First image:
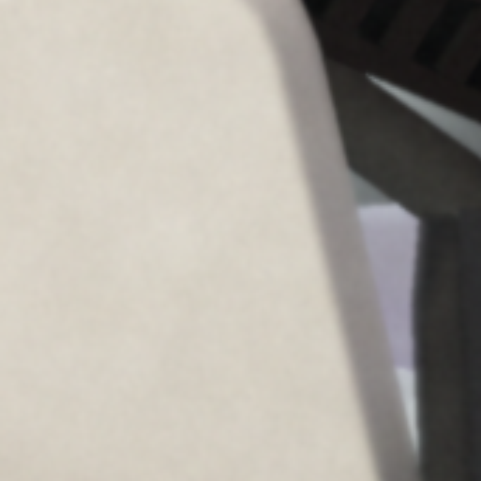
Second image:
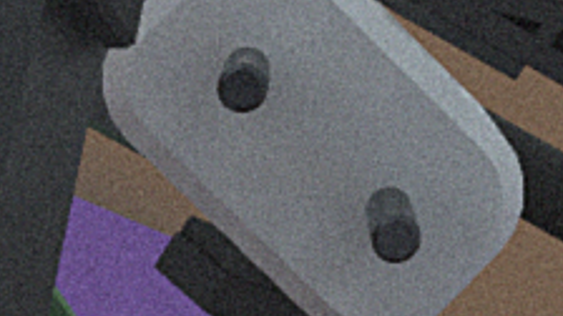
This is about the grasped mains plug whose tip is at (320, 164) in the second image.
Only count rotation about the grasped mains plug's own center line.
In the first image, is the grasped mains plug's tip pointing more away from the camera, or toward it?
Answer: Away
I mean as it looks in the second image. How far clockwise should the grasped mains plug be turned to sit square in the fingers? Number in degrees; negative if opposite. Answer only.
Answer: -13
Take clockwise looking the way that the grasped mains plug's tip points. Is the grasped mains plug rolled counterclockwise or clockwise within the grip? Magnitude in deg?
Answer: Counterclockwise, 13°
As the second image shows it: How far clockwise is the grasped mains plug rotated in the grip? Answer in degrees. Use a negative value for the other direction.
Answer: 13
